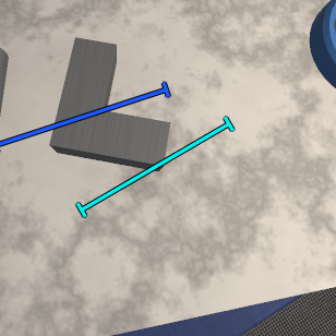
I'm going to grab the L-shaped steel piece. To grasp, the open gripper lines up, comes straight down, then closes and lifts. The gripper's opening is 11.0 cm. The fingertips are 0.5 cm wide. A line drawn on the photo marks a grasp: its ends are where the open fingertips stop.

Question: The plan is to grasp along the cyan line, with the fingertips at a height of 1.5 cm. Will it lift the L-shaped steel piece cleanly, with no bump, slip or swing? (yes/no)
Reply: no
